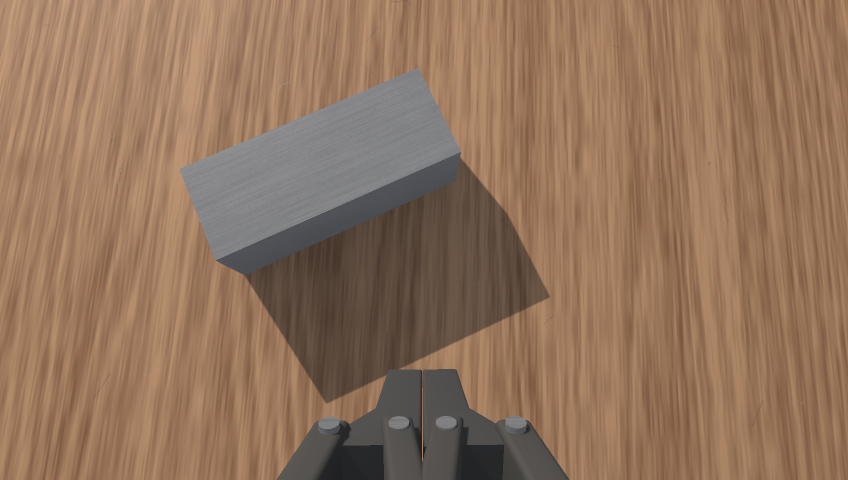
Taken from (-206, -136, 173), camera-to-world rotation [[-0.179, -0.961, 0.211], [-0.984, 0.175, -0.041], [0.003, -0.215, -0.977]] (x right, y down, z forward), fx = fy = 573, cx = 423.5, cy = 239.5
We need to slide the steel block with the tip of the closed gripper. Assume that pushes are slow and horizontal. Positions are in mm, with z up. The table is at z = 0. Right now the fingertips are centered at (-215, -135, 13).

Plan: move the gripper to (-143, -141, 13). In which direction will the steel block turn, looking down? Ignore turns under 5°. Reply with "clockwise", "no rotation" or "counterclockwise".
counterclockwise
